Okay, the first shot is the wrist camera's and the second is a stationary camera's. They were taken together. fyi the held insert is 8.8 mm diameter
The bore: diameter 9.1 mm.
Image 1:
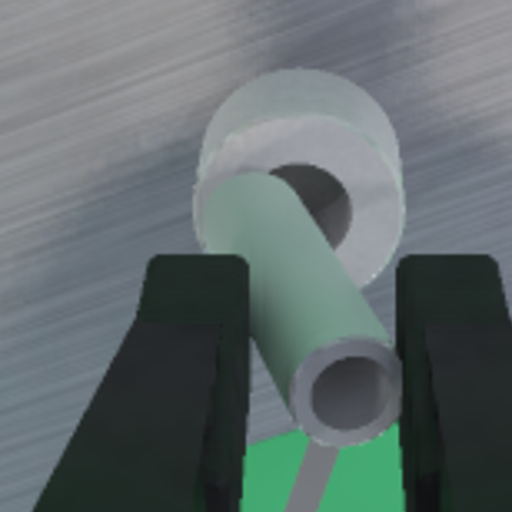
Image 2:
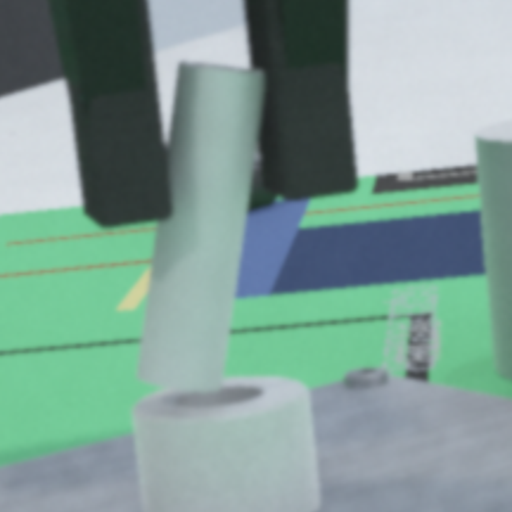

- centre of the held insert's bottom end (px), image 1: [251, 221]
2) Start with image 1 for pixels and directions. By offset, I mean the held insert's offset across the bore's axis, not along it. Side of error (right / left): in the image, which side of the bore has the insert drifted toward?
Left
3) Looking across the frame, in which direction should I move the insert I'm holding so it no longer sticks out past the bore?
To the right.
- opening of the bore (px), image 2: [219, 396]
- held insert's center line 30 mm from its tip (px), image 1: [344, 381]
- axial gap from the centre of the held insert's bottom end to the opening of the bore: 2.1 mm
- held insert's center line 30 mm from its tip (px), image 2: [219, 85]
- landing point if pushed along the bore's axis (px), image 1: [252, 211]
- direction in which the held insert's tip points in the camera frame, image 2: [-0.13, 0.97, 0.21]
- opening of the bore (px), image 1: [298, 213]
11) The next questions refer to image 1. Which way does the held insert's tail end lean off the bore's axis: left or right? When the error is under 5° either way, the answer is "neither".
right
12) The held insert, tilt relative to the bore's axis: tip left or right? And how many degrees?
left, 14°
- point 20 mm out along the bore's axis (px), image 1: [295, 311]
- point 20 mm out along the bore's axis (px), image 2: [197, 202]
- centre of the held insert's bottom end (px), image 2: [178, 382]
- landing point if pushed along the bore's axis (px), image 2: [181, 402]
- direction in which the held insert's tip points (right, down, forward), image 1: [-0.25, -0.44, 0.86]
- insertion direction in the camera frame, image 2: [0.12, 0.96, 0.23]
